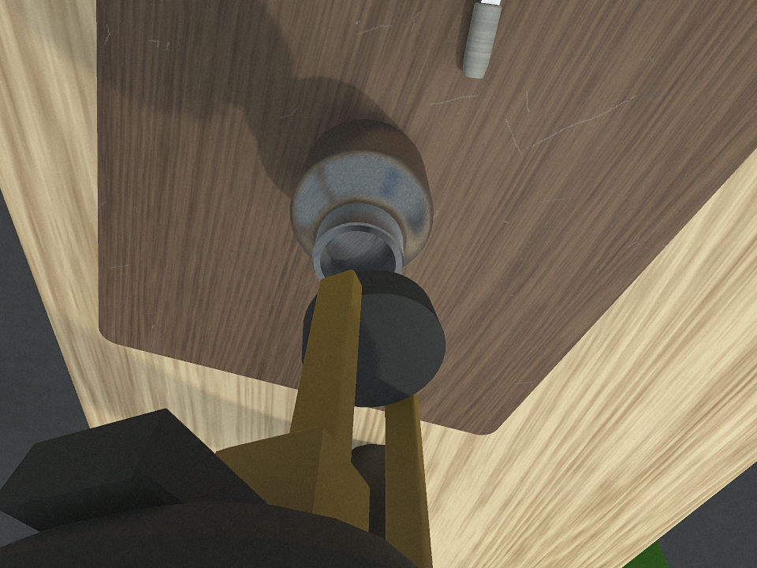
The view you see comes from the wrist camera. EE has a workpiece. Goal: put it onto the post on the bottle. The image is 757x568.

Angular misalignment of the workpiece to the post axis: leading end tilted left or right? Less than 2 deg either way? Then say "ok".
Left
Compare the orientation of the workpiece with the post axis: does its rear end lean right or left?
Right
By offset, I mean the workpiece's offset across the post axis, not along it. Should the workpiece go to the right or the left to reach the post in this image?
The left
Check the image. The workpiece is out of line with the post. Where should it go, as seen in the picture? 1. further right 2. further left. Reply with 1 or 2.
2
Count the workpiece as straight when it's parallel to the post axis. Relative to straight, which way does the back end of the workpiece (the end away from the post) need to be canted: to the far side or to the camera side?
Far side
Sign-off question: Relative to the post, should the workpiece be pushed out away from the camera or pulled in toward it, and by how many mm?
Out away from the camera, 5.2 mm
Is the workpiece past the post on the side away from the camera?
No
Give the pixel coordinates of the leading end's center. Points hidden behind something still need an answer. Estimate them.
(369, 327)
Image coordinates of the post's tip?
(357, 264)
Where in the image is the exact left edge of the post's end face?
(313, 261)
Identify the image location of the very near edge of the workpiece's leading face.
(373, 269)
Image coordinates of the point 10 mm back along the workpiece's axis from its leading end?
(373, 347)
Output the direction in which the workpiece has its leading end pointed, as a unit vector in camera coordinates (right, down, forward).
[-0.13, -0.50, 0.86]
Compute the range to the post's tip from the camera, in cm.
17.0 cm
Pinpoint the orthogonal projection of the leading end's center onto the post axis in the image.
(351, 338)
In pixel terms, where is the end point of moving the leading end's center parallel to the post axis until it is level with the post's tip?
(372, 254)
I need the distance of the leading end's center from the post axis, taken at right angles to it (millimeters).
7.6
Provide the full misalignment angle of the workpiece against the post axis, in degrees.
10
